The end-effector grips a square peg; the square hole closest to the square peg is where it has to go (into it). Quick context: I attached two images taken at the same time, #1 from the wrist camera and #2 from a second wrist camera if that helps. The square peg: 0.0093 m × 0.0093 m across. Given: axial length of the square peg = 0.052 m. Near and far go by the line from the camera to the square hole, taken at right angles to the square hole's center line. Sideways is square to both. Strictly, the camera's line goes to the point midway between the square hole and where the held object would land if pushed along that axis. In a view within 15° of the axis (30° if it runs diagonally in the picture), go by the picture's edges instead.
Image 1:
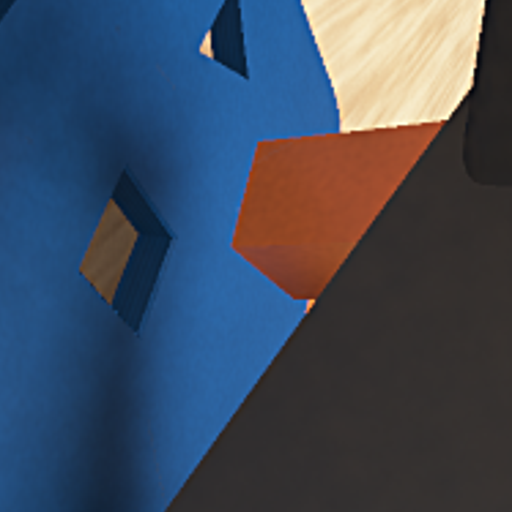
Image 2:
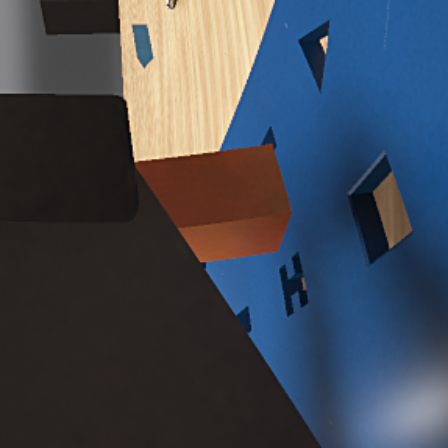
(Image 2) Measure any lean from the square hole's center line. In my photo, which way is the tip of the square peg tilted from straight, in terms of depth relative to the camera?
Toward the camera
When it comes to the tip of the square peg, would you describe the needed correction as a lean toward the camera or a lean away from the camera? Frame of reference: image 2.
Away
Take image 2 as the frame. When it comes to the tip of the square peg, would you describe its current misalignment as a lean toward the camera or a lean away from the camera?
Toward
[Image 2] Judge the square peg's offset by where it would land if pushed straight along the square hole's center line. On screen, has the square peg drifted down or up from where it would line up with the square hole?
Up
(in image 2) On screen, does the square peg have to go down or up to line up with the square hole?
Down
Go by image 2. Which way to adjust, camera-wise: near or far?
Near.
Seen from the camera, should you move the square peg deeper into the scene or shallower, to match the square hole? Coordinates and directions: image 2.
Shallower
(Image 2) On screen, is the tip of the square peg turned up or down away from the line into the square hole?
up
